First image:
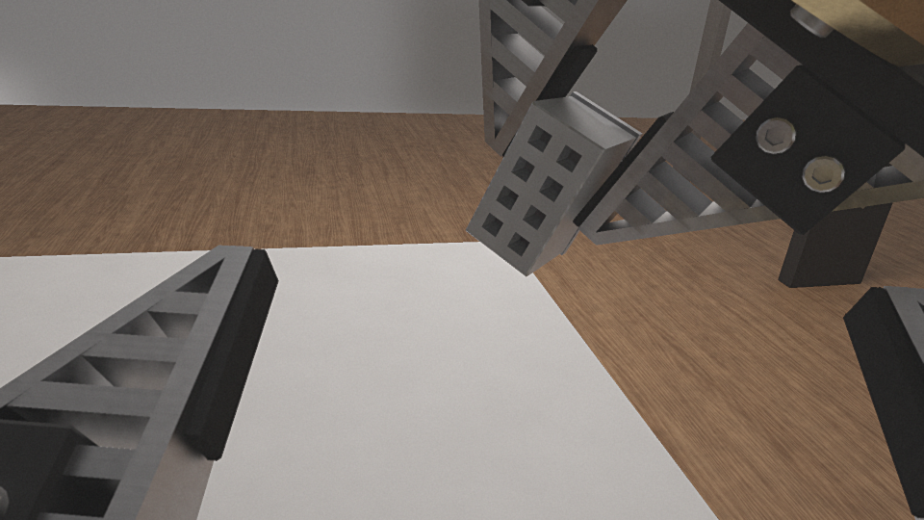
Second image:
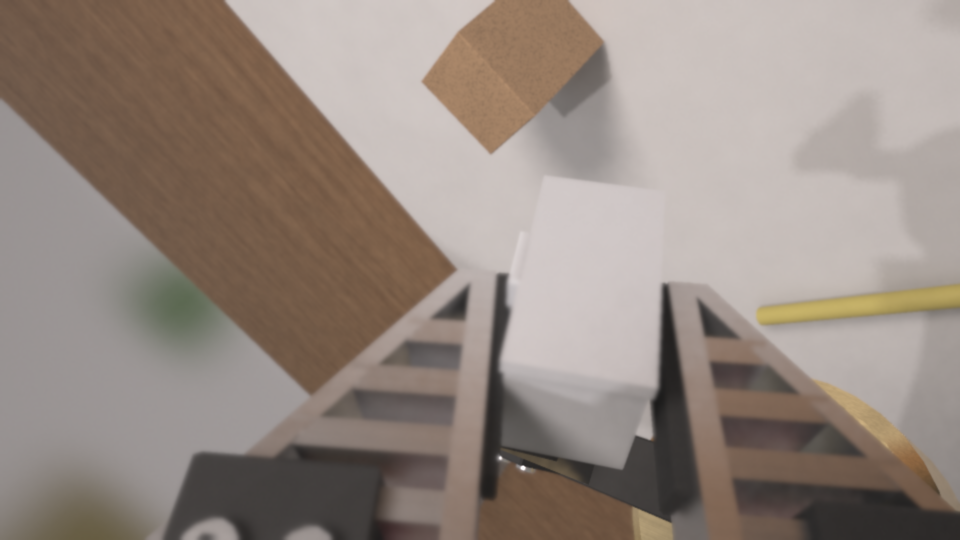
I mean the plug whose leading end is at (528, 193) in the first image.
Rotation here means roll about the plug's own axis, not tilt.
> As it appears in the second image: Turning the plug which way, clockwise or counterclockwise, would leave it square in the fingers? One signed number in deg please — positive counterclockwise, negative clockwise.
8

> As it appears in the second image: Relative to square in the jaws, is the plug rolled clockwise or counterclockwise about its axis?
Clockwise

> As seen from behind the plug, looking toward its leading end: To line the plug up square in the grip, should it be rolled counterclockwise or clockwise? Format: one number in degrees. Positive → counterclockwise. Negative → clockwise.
8

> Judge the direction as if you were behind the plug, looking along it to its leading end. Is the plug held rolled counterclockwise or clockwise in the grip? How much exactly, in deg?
8° clockwise
